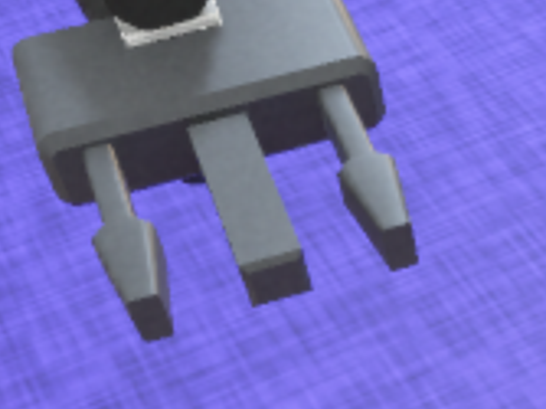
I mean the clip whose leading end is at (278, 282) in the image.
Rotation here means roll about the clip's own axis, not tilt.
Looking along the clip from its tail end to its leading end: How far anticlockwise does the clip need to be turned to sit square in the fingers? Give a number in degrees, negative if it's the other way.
-1
